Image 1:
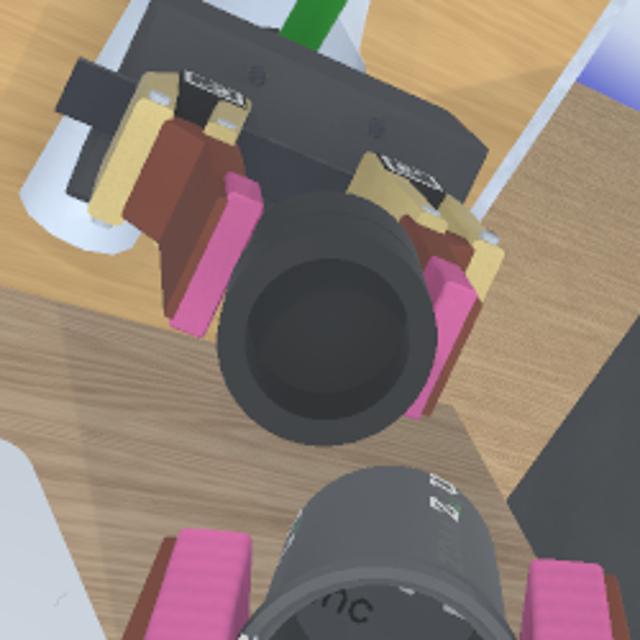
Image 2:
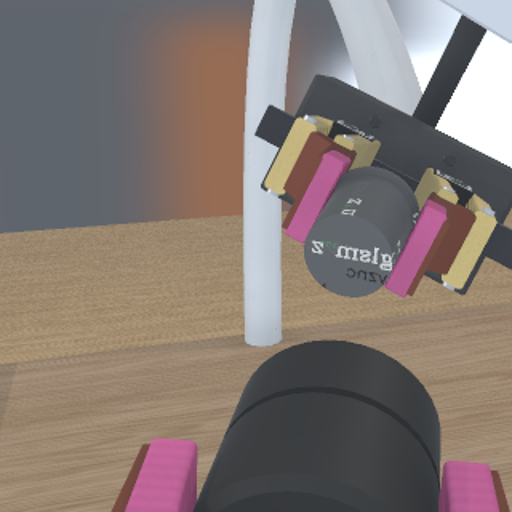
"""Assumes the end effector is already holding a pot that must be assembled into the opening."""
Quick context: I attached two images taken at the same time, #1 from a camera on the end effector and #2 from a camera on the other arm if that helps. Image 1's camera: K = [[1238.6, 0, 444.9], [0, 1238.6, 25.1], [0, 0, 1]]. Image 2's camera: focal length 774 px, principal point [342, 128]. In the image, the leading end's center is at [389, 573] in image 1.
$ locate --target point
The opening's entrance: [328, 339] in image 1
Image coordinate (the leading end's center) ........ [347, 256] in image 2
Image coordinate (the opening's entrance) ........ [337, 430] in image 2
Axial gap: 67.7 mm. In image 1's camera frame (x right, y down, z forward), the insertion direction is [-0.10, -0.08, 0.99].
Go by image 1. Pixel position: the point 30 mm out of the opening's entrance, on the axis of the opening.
[329, 410]

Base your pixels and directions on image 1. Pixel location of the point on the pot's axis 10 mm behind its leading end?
[385, 617]

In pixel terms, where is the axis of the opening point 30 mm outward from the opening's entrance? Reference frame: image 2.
[357, 336]

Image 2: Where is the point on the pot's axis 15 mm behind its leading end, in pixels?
[360, 232]

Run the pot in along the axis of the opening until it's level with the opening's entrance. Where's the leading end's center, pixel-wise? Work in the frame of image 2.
[298, 427]

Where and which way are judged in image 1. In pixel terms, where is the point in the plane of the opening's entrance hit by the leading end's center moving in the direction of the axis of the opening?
[365, 360]

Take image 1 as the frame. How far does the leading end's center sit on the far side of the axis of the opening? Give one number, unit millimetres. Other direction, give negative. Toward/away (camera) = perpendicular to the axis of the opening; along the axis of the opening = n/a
4.0

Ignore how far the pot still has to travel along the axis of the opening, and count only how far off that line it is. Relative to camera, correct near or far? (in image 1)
Near

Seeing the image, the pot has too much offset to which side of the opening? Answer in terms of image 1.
The right

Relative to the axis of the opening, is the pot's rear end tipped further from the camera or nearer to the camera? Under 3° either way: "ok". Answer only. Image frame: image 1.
nearer

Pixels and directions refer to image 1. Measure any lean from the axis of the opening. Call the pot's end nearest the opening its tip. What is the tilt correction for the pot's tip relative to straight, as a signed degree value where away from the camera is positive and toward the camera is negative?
-4°

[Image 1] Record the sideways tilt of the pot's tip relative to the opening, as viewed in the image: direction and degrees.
Right, 5°

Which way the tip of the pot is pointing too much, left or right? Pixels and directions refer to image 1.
It points too much to the right.
